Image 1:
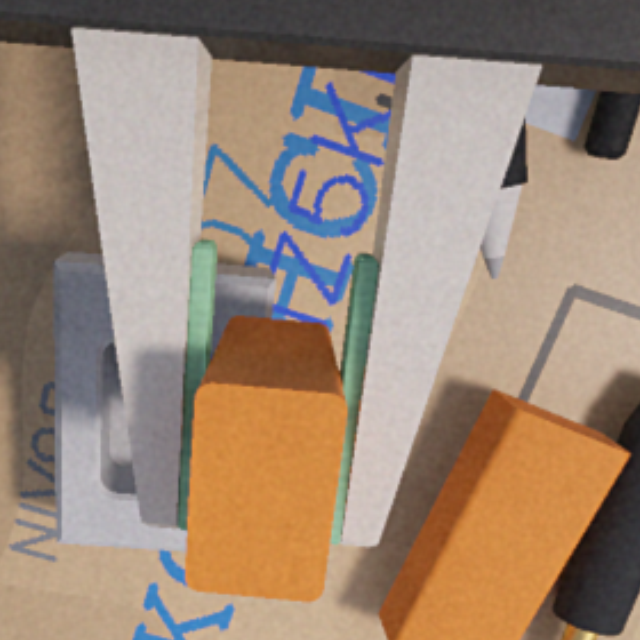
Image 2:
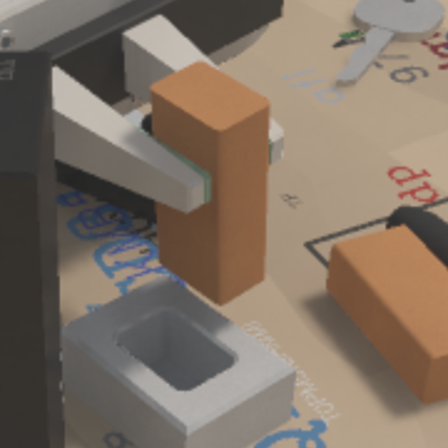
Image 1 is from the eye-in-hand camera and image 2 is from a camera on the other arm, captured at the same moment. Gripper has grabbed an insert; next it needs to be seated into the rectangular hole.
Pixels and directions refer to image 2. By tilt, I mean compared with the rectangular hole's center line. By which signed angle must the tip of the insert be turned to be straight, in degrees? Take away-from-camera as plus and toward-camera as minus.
-3°

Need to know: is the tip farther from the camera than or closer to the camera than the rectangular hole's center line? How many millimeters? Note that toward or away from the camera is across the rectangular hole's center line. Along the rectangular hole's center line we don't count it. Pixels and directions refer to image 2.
Farther, 15.9 mm

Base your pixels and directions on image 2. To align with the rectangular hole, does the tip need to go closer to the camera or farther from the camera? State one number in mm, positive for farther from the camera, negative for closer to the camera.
-15.9

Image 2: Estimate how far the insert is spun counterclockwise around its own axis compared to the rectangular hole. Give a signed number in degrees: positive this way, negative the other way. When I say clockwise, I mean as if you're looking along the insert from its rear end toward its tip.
0

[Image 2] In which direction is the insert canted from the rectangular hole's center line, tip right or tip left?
Right

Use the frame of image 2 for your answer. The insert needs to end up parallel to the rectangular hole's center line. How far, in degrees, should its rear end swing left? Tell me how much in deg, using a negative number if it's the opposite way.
-3
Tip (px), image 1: (271, 397)
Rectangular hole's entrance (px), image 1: (155, 423)
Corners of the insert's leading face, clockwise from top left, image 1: (227, 314), (331, 323), (313, 474), (216, 465)
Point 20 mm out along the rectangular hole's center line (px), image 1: (145, 464)
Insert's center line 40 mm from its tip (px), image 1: (262, 490)
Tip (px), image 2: (211, 269)
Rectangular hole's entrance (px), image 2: (174, 347)
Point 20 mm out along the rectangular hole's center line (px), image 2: (178, 269)
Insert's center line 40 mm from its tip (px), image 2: (209, 105)
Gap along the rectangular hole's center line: 8.2 mm
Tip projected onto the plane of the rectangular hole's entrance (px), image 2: (209, 299)
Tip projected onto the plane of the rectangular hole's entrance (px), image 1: (268, 383)
